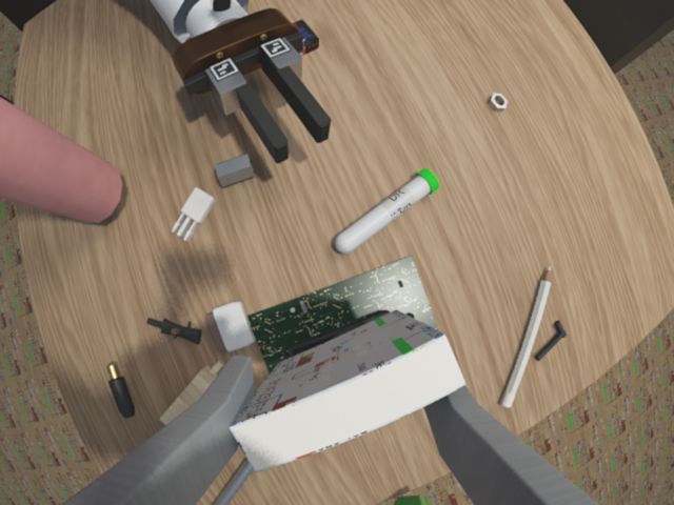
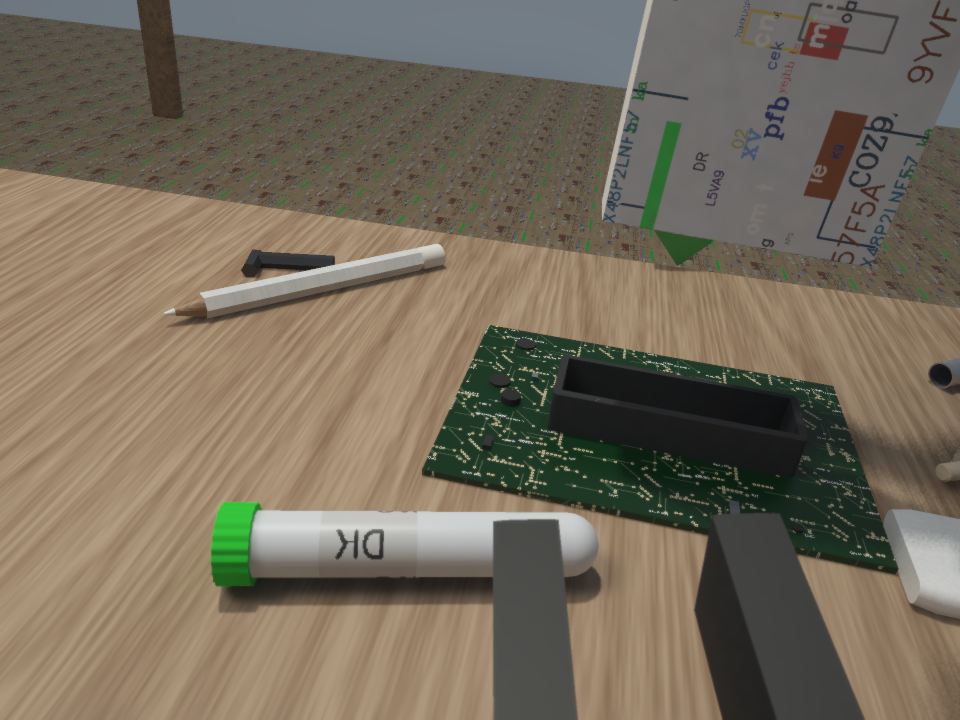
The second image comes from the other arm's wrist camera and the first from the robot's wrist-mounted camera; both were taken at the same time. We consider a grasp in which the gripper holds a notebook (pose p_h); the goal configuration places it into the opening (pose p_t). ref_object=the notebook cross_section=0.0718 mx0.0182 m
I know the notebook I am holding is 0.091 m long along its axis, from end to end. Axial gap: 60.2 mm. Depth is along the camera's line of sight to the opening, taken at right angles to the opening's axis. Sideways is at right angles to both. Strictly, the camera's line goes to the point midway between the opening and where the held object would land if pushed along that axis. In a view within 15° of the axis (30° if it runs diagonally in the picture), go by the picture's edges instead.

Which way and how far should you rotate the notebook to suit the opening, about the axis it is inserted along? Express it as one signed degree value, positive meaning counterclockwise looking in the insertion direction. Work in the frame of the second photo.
-5°

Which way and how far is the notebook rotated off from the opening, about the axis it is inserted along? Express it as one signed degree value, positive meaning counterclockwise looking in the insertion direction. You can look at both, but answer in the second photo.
+5°

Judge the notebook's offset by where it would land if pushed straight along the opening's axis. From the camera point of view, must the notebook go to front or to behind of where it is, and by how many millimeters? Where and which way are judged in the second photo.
To behind, 9 mm

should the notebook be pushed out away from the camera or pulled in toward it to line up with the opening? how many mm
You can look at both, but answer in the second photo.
pushed out away from the camera, 9 mm

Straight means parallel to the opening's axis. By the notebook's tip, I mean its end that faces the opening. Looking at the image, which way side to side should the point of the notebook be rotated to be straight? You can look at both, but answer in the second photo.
Right

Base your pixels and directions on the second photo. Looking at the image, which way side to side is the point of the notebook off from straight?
Left

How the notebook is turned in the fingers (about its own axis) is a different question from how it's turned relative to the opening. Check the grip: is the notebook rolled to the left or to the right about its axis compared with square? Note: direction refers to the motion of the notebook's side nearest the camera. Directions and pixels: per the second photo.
right

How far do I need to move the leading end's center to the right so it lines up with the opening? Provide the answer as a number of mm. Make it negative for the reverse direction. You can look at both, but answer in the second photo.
-3

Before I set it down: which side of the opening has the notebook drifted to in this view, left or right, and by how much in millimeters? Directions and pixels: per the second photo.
Right, 3 millimeters
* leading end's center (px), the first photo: (343, 351)
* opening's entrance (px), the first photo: (345, 346)
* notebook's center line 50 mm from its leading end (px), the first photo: (344, 375)
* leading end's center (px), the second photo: (730, 232)
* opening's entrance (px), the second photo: (677, 394)
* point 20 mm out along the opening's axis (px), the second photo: (691, 341)
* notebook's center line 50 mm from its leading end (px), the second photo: (793, 40)
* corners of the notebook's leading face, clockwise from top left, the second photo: (602, 199), (851, 241), (870, 267), (602, 221)
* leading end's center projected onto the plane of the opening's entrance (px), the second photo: (682, 409)
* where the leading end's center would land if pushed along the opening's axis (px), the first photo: (339, 335)
